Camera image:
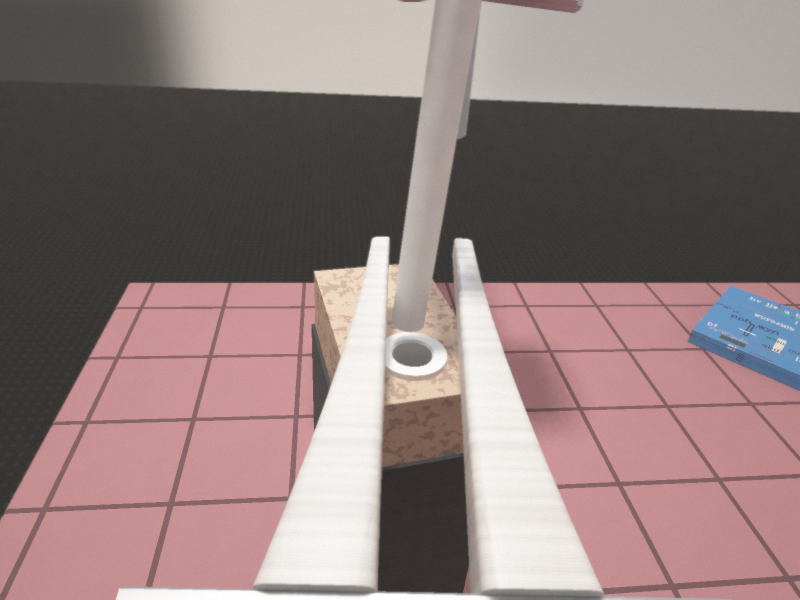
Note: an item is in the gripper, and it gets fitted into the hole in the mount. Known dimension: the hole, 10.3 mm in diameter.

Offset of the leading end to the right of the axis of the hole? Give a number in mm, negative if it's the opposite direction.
-1.9
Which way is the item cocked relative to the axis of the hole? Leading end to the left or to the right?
left
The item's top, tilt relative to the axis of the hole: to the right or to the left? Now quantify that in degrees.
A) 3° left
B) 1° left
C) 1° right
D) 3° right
D
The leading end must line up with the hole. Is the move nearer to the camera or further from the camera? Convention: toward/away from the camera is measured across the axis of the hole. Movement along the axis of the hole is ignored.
nearer
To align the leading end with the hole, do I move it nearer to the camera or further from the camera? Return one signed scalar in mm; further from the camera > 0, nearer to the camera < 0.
-3.3
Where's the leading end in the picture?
(407, 322)
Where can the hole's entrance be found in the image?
(412, 352)
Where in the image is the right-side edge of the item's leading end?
(424, 324)
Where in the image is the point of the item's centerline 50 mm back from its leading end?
(438, 124)
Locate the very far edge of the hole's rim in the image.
(413, 340)
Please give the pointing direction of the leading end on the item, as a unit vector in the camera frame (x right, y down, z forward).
[-0.12, 0.83, 0.54]
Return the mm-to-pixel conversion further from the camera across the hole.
2.4
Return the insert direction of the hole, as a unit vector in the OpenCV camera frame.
[-0.06, 0.84, 0.54]
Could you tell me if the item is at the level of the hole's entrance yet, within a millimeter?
no
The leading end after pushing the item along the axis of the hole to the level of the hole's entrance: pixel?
(405, 344)
